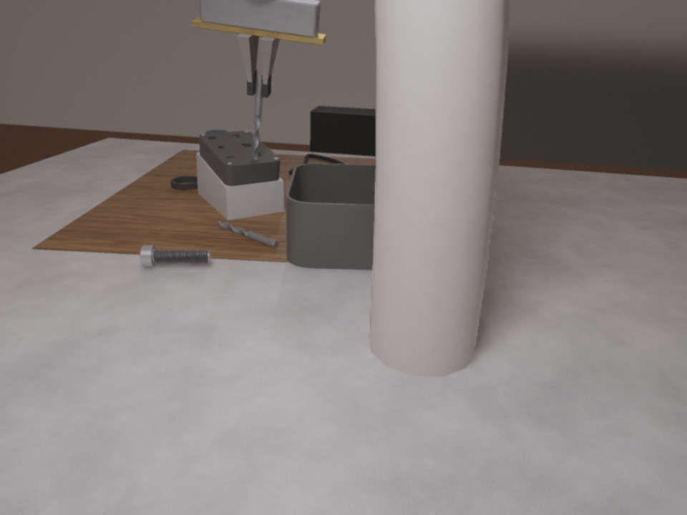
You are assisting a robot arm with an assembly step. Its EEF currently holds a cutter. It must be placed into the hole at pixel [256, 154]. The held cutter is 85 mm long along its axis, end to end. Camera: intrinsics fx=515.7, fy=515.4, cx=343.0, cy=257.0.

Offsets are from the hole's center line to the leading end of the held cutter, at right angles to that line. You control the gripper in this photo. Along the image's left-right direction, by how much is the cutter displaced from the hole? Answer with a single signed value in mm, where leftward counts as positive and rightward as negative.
+2.2 mm
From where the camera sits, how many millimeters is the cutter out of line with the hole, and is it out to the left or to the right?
2.2 mm, to the left
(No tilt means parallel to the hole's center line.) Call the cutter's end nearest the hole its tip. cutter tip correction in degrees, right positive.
2
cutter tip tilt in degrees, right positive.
-2
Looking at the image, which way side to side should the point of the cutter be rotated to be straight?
Right
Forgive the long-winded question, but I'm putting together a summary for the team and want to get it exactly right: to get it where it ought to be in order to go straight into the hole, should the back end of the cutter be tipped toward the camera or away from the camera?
Toward
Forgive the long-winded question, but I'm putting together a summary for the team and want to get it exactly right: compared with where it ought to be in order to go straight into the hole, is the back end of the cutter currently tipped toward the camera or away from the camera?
Away
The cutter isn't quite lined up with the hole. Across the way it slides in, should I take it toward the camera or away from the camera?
away
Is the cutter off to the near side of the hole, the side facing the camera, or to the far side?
near
